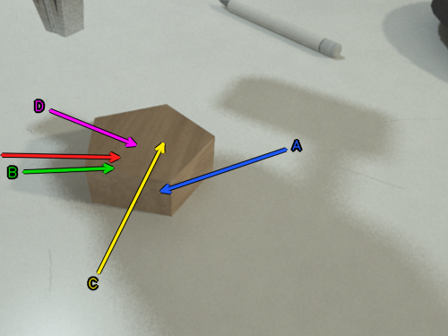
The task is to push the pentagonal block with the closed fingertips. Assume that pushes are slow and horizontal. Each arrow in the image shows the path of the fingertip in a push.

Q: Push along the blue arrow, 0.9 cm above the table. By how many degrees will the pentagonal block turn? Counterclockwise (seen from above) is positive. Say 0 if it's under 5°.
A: -19

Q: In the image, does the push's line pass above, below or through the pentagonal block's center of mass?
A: Below it

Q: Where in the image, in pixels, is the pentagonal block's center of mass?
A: (148, 156)
